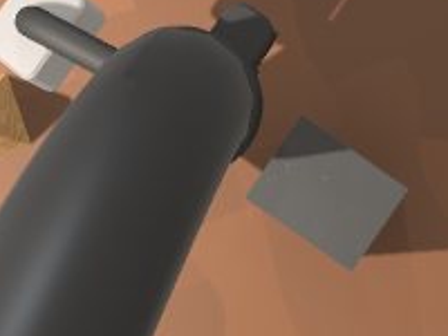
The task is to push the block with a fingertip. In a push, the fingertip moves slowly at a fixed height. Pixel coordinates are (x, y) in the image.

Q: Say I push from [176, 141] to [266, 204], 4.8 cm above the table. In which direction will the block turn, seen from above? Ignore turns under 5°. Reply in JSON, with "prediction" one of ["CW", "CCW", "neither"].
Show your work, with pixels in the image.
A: In the image, it goes mostly right.
The center of mass is at [326, 189].
The push's line passes below the center of mass.
Pushing right, below the center of mass, turns it counterclockwise.
Answer: {"prediction": "CCW"}
